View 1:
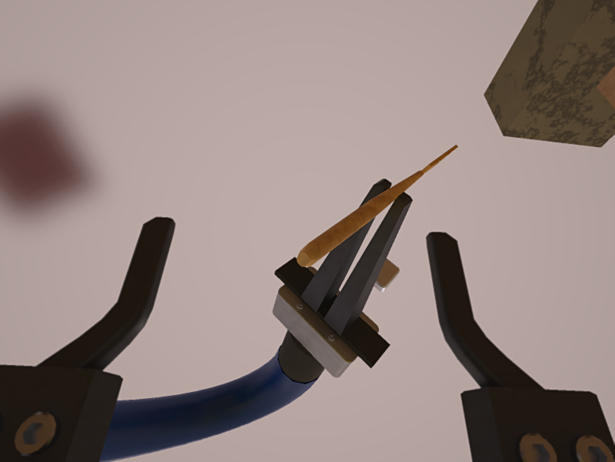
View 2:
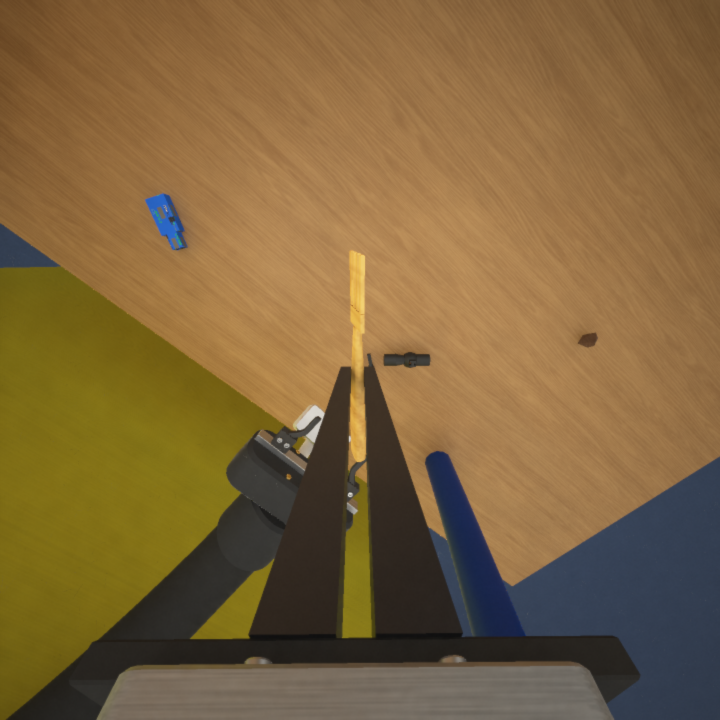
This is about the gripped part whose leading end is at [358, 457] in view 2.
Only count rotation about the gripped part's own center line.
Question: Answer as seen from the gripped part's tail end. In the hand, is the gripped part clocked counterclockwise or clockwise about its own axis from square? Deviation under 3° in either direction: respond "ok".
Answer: Counterclockwise
